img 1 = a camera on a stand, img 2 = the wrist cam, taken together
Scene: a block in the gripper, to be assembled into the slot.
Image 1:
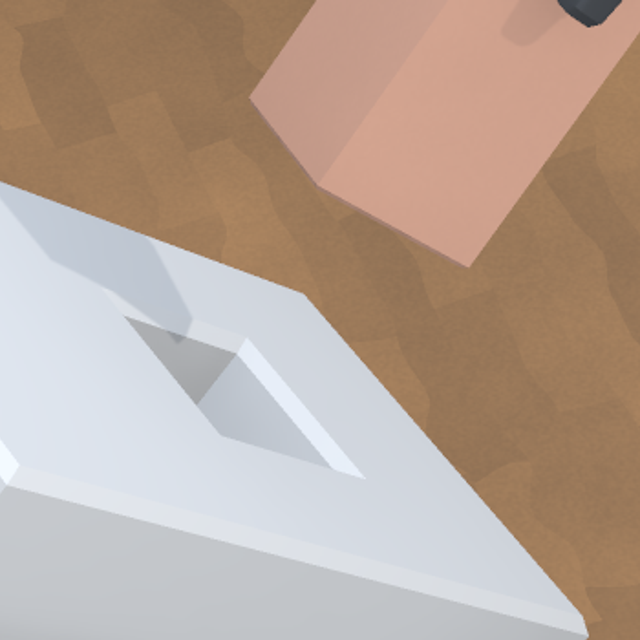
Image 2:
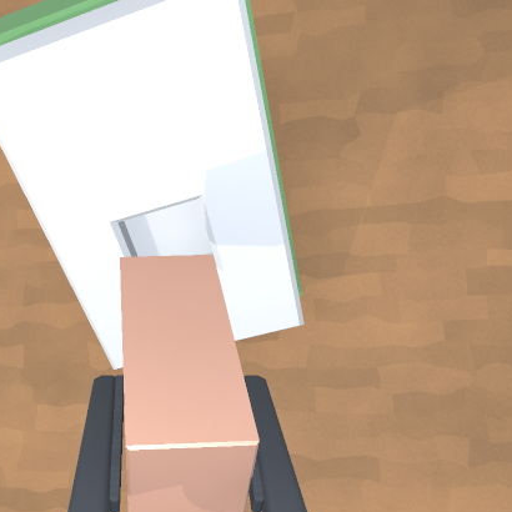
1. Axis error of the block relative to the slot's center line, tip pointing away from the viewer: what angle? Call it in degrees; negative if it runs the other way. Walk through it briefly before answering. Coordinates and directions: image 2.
If it were straight, the block would be seen about 36° from end-on
It's seen about 36° from end-on
Its back end leans 36 - 36 = 0°
So: 0
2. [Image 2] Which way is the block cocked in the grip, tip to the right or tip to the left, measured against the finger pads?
left
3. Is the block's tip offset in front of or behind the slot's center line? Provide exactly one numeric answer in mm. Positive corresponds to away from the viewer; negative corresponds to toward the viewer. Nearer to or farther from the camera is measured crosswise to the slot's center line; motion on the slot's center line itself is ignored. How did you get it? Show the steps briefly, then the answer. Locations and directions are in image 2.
Image 2: tip at (165, 293), slot at (169, 248)
Image 1: tip at (355, 186), slot at (234, 383)
Let g be the gap along the axis, d the offset away from image 2's camera, and s the offset to the right in image 2
s ≈ -1.6 mm
In image 2 it looks 11.9 mm out along the axis: 0.53 g + 0.85 d + 0.01 s = 11.9
In image 1 it looks 28.1 mm out along the axis: 0.96 g + 0.17 d + 0.23 s = 28.1
Solving: g = 30.5 mm, d = -5.0 mm
So: -5.0
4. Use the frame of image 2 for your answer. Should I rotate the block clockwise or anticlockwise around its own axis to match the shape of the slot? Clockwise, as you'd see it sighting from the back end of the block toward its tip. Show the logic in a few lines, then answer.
Across its tip, its midline runs from (123, 294) to (207, 291)
Matched to the slot, that would run from (125, 304) to (206, 280)
So it's rolled about 18° clockwise
So: anticlockwise
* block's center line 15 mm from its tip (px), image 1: (426, 86)
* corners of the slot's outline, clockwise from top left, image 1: (117, 299), (245, 342), (349, 467), (222, 428)
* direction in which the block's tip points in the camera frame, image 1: [-0.58, 0.78, 0.22]
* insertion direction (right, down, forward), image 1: [-0.61, 0.75, 0.25]
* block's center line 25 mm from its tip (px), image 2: (173, 352)
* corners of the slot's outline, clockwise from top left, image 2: (117, 225), (197, 202), (217, 270), (143, 289)
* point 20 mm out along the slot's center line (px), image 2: (170, 285)
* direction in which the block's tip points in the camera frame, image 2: [-0.05, -0.68, 0.73]
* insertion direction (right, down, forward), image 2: [0.00, -0.69, 0.72]
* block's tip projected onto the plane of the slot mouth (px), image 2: (163, 234)
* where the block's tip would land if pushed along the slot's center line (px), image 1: (207, 375)
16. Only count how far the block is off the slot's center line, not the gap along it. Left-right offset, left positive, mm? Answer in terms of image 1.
3.2 mm
